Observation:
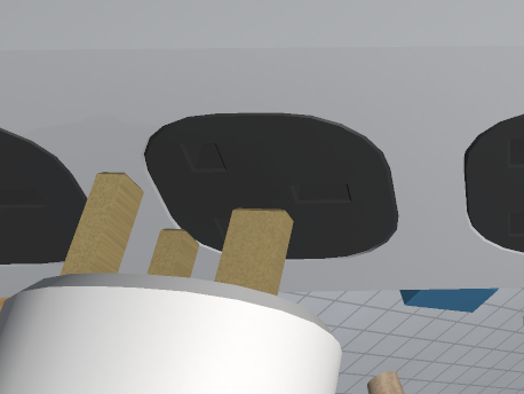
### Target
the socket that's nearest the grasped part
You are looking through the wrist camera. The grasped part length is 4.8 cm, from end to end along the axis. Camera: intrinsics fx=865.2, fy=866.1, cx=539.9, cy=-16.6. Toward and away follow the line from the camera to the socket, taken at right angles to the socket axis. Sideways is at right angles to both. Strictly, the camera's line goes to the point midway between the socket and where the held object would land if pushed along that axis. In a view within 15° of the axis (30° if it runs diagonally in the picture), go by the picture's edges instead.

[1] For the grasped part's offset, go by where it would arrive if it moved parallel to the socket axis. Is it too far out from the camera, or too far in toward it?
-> Too far in toward the camera, 10.9 mm.
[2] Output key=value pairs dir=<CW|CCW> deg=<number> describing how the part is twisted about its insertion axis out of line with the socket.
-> dir=CCW deg=3.4
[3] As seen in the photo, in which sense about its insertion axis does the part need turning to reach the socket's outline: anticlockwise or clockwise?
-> clockwise
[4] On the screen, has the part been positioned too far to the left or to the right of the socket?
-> It has been positioned too far to the left.
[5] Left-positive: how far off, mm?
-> 8.6 mm
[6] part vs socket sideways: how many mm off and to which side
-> 8.6 mm, left
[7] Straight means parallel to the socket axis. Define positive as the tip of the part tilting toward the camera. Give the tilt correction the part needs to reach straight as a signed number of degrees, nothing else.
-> -11.2
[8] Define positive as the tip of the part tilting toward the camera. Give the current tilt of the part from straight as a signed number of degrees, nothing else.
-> 11.2
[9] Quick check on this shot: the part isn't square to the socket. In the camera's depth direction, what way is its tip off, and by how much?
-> Toward the camera, 11.2°
